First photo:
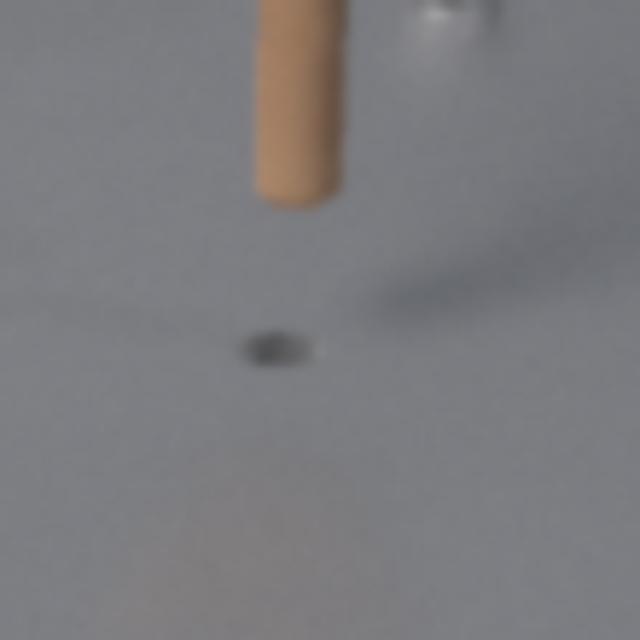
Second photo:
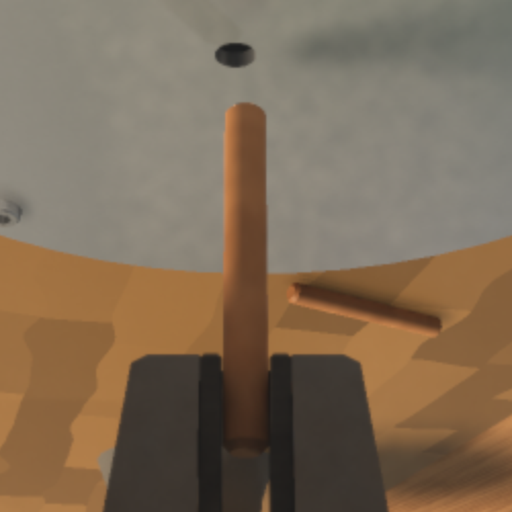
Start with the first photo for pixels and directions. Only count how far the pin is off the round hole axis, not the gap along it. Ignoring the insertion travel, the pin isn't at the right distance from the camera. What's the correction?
Bring it closer to the camera.
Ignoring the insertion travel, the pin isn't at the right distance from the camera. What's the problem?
It's too far from the camera.
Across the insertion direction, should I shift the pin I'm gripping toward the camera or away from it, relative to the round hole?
I should shift it toward the camera.
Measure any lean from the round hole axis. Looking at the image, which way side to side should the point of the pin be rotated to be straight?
Left
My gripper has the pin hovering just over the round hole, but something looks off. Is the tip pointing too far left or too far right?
Too far right.
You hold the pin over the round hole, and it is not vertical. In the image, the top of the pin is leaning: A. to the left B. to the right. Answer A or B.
A
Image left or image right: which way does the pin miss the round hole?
Image right
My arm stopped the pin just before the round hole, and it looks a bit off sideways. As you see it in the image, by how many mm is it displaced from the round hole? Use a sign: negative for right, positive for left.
-0.6 mm
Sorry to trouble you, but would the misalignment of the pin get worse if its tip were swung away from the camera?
No
